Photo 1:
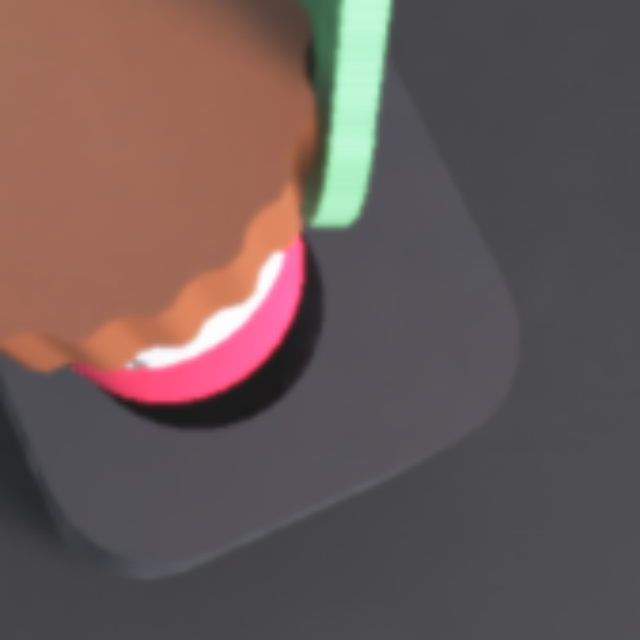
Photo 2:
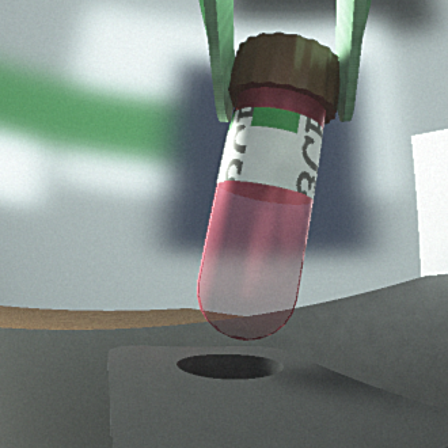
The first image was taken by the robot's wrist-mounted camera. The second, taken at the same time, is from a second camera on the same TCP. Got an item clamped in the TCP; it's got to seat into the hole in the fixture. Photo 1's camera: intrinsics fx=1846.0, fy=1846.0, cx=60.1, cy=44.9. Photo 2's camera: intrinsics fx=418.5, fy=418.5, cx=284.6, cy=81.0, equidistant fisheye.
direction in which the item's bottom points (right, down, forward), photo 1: [0.16, 0.28, 0.95]

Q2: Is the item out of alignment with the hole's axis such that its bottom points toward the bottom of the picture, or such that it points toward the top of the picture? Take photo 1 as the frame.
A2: up
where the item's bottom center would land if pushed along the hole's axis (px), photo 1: (172, 297)
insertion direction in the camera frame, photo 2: [0.00, 0.91, -0.41]
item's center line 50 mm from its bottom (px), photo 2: (277, 124)

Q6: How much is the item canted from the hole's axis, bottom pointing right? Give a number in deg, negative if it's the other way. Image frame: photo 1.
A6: +9

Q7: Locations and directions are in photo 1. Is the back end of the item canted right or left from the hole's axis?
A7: left
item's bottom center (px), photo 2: (238, 338)
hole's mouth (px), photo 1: (194, 298)
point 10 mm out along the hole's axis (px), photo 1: (202, 276)

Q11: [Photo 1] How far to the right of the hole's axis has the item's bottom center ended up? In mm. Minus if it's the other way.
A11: -2

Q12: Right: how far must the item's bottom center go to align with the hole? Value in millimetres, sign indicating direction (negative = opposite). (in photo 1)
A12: +2
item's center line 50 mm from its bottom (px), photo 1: (90, 149)
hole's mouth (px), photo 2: (230, 365)
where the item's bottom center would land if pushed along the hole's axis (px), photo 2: (238, 365)
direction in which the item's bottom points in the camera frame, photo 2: [-0.16, 0.89, -0.44]
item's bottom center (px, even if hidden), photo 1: (176, 283)
